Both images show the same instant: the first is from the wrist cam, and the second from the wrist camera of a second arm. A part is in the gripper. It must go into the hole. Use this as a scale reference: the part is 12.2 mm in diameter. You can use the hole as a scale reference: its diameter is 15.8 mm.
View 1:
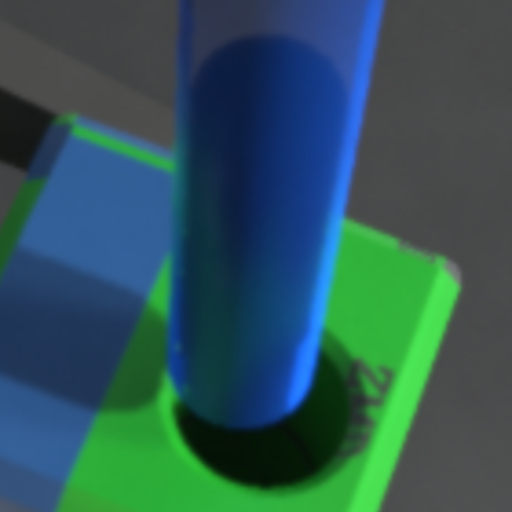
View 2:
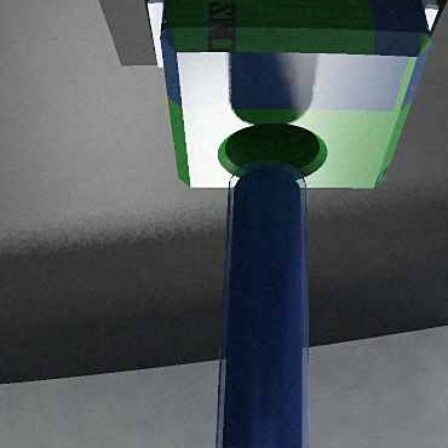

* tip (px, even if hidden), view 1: (239, 365)
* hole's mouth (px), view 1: (263, 399)
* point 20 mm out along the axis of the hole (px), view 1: (299, 296)
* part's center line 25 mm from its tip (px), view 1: (255, 223)
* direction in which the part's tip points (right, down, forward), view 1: [0.02, 0.36, 0.93]
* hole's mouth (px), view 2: (272, 155)
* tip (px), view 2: (267, 181)
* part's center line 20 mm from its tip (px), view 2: (265, 296)
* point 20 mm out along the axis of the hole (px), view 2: (275, 266)
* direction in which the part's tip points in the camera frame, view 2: [0.04, -0.86, 0.51]
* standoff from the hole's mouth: 6.7 mm
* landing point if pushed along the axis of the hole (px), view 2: (266, 145)
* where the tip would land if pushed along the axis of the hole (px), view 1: (229, 397)
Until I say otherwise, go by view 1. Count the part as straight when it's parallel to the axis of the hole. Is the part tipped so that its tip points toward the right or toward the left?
Its tip points toward the right.
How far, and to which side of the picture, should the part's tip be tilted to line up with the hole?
4.4° to the left
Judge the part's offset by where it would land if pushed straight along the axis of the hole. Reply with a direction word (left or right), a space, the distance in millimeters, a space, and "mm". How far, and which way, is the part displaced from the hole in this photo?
left 2.9 mm
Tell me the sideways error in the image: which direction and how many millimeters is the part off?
Left, 2.9 mm
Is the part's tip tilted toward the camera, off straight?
No.
